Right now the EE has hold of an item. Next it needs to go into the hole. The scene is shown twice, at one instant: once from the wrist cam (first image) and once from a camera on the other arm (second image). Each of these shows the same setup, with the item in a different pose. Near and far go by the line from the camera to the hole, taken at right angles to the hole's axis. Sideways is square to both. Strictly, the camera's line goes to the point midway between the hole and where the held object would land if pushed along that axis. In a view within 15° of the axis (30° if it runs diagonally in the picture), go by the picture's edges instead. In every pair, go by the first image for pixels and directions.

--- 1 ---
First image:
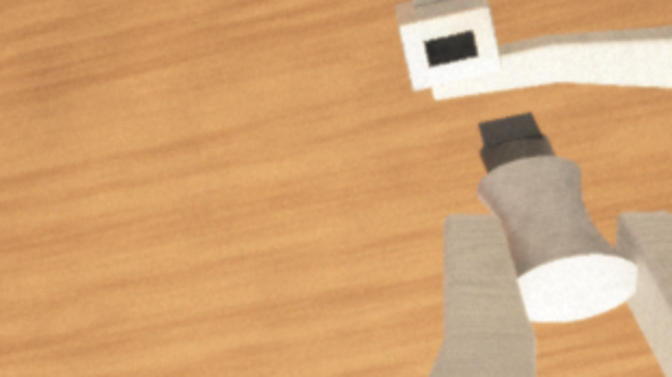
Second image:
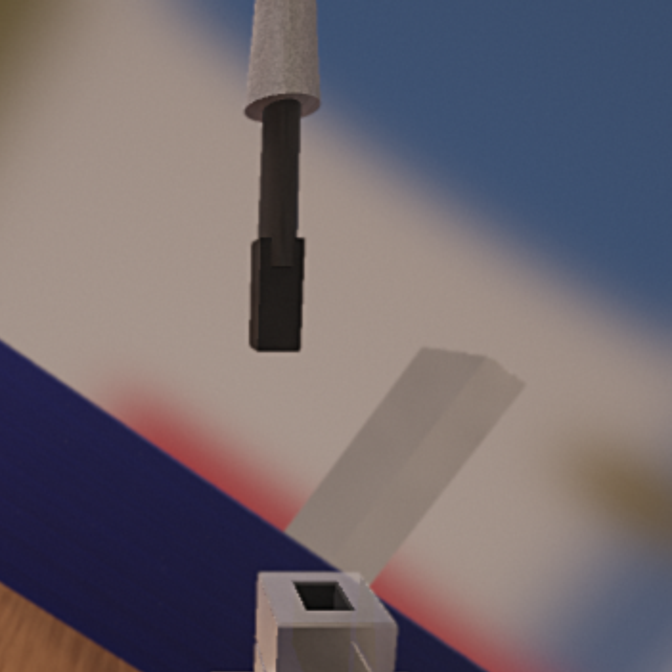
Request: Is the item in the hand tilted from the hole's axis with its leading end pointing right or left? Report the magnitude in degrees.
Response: right, 0.4 degrees
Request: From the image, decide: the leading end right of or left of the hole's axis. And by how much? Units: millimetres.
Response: right, 4 mm
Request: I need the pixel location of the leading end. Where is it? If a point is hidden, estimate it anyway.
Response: (506, 129)
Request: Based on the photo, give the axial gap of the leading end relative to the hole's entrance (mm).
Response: 32 mm

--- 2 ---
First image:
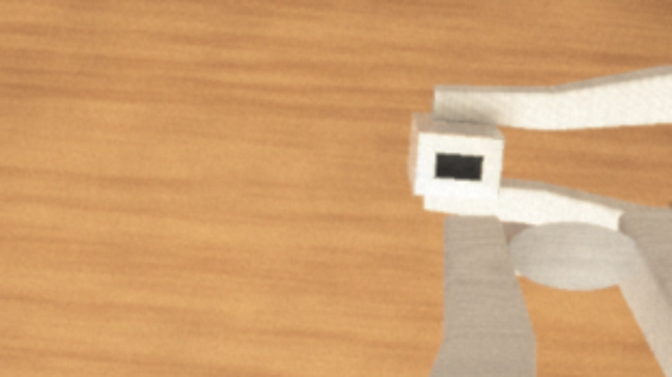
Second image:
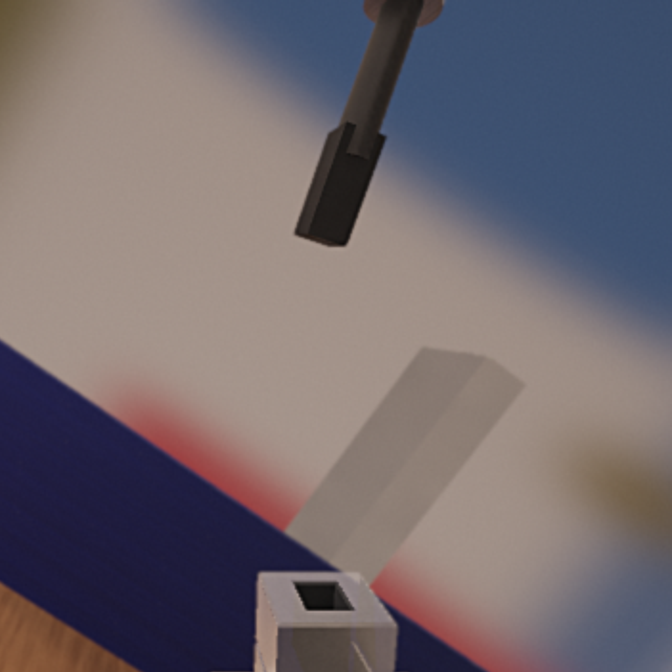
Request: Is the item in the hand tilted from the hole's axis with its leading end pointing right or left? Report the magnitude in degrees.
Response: left, 9.2 degrees
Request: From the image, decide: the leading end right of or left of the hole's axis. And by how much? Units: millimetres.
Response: left, 1 mm
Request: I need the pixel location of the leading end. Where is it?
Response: (484, 244)
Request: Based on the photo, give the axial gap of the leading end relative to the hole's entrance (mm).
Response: 44 mm
